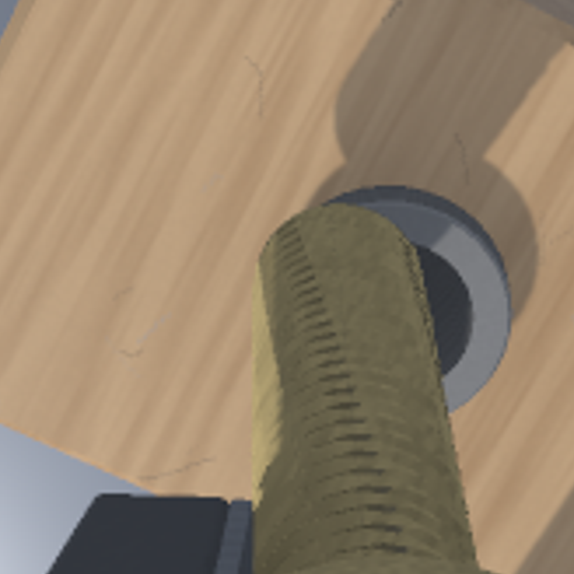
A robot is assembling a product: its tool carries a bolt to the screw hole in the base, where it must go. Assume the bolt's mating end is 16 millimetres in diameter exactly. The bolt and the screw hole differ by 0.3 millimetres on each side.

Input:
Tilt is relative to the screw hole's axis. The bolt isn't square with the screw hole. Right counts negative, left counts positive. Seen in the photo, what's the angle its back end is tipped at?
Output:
-3°
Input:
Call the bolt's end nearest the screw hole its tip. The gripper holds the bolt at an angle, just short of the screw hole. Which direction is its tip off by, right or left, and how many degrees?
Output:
Left, 3 degrees
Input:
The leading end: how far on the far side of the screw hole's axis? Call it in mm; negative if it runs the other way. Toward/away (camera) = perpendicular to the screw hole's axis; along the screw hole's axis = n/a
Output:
-6.7
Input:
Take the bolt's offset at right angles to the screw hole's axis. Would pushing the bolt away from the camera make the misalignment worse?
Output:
No
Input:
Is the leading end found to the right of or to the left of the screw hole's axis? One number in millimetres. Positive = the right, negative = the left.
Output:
-4.9
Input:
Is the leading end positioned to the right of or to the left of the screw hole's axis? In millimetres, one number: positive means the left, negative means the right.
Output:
4.9
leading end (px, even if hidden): (337, 278)
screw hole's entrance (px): (388, 319)
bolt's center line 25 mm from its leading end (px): (348, 392)
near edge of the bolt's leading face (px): (337, 206)
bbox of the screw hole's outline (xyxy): [303, 240, 473, 395]
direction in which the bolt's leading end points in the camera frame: [-0.08, -0.35, 0.94]
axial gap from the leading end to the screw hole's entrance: 6.1 mm
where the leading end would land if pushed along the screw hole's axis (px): (338, 255)
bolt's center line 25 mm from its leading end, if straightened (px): (333, 392)
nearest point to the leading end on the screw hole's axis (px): (389, 344)
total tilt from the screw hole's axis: 3 deg
